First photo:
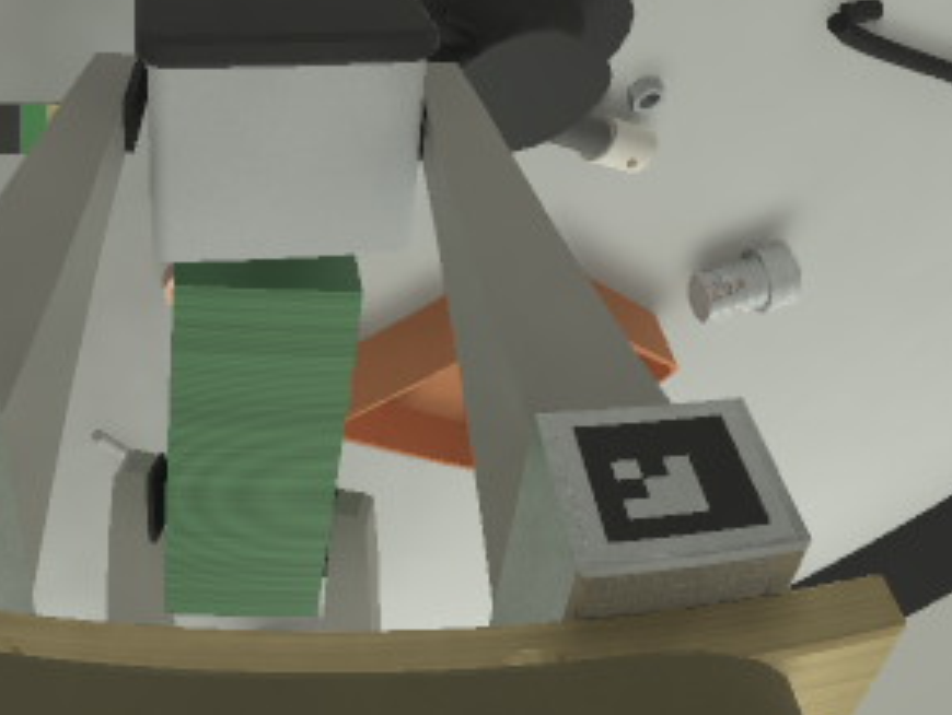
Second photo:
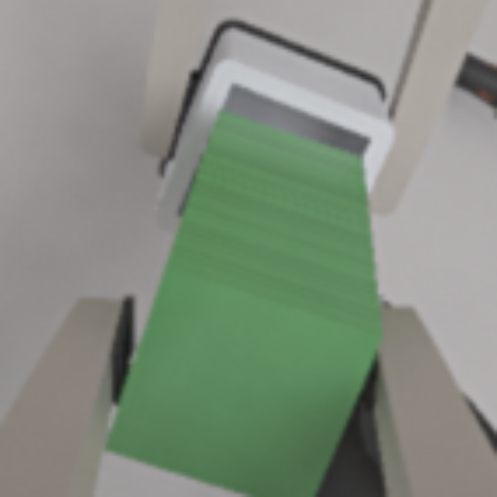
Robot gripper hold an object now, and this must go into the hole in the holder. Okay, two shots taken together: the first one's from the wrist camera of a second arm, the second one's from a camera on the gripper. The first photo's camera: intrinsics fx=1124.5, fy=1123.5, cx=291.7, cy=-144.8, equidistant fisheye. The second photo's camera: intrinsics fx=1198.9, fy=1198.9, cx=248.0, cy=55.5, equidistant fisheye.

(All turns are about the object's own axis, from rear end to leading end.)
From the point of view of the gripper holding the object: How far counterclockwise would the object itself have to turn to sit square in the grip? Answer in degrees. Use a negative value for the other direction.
17
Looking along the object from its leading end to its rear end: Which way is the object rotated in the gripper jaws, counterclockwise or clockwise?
Counterclockwise
